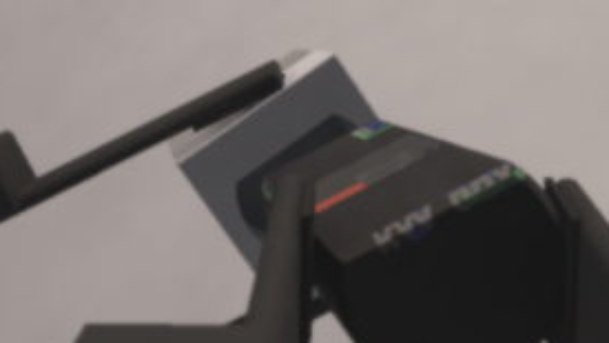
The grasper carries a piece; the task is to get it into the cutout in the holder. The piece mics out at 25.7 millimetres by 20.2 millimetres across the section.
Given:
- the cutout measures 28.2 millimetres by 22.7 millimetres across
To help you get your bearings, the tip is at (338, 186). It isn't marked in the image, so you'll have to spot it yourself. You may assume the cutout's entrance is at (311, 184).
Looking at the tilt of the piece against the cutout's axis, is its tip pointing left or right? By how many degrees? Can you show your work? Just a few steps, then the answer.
Tip at (338, 186)
50 mm back along its center line: (399, 230)
If it were straight, that would be at (402, 231)
The difference has a component of 3.4 px left
At about 7.72 px/mm, that's 3.4 / 7.72 = 0.4 mm
Its rear end leans asin(0.4 / 50) = 0° that way
Final answer: 0 deg
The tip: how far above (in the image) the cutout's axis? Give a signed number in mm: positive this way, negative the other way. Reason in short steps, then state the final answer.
Tip at (338, 186), cutout at (311, 184)
Gap along the axis ≈ 29.3 mm
Pushed straight in, it lands at (313, 168)
Its miss has a component of 16.4 px up in the image
Scale that way ≈ 5.31 px/mm
Offset = 16.4 / 5.31 = 3.1 mm
Final answer: 3.1
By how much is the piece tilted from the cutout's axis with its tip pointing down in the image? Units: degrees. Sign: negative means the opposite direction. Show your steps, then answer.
Tip at (338, 186)
50 mm back along its center line: (399, 230)
If it were straight, that would be at (402, 231)
The difference has a component of 1.0 px up in the image
At about 7.89 px/mm, that's 1.0 / 7.89 = 0.1 mm
Its rear end leans asin(0.1 / 50) = 0° that way
Final answer: 0
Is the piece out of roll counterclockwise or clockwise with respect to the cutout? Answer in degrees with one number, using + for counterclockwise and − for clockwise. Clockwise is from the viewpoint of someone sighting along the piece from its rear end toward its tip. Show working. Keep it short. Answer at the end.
Across its tip, its midline runs from (275, 219) to (400, 153)
Matched to the cutout, that would run from (280, 228) to (395, 144)
So it's rolled about 9° clockwise
Final answer: -9
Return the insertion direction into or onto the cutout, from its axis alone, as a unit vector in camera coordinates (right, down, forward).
[-0.23, 0.00, 0.97]
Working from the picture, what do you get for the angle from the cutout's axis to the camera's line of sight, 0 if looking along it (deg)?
10 deg
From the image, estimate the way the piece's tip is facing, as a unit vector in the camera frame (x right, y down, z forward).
[-0.22, 0.01, 0.98]
